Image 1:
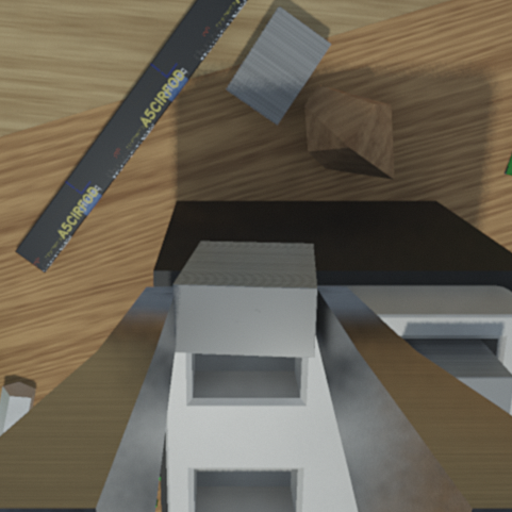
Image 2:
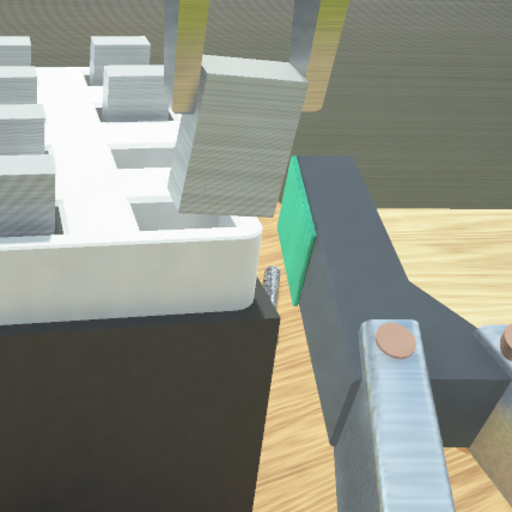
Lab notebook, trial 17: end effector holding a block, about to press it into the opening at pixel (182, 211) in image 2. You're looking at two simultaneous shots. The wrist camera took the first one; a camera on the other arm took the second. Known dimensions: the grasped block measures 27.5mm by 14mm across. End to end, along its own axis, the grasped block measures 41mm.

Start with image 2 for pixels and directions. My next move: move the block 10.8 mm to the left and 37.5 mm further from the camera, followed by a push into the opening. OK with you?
Not yet. Swing the block's tail end 6° to the left, pivoting on its leading end. Then make that move, and slide it straight in.
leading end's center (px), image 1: (256, 270)
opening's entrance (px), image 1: (246, 371)
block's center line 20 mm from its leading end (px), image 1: (251, 291)
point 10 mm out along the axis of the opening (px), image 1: (248, 385)
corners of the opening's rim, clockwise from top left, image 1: (191, 340), (303, 340), (301, 400), (192, 400)
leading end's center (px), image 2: (219, 202)
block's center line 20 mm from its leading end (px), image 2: (233, 139)
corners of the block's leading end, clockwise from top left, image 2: (166, 187), (256, 192), (273, 218), (177, 213)
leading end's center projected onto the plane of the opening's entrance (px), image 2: (211, 278)
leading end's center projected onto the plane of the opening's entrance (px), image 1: (252, 244)

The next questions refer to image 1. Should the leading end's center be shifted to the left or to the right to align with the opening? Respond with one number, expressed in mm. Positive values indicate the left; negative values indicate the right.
+5.2

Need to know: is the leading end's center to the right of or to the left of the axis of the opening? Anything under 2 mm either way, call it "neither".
right
